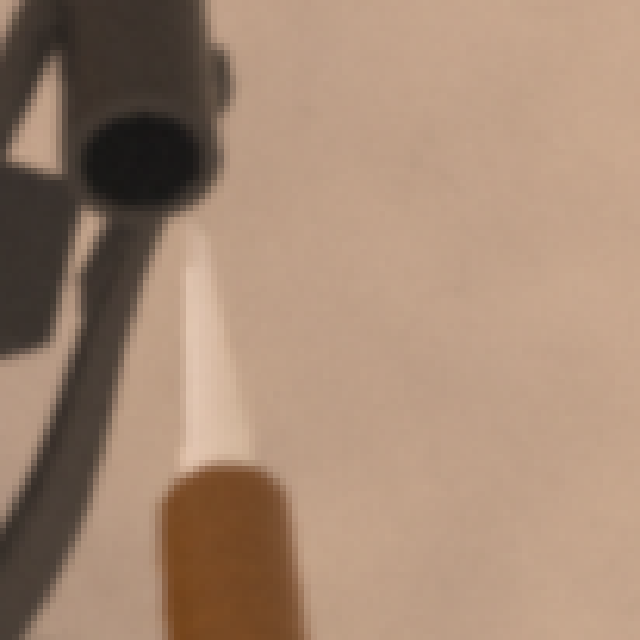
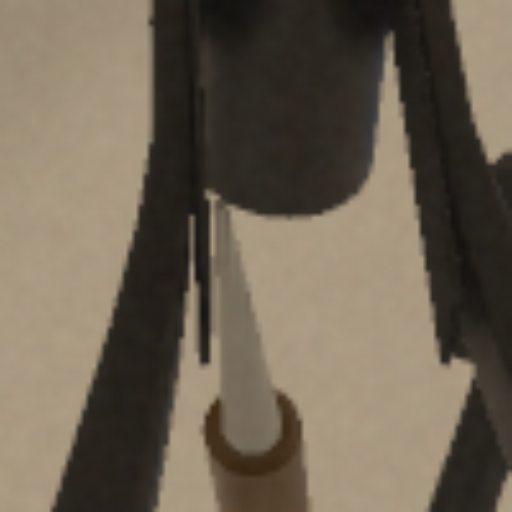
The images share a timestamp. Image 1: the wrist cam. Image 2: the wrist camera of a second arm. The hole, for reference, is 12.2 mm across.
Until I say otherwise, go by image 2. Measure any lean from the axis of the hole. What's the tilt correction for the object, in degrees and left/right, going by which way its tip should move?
5.3° right
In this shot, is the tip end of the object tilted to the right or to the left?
It's tilted to the left.
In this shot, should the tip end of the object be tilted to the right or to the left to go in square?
It should be tilted to the right.
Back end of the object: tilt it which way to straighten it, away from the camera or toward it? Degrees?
Toward the camera, 13.3°
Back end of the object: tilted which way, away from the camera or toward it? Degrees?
Away from the camera, 13.3°
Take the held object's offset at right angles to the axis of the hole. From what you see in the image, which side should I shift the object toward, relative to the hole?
The right
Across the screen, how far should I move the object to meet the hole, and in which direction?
5.1 mm to the right
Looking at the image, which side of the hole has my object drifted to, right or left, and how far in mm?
Left, 5.1 mm
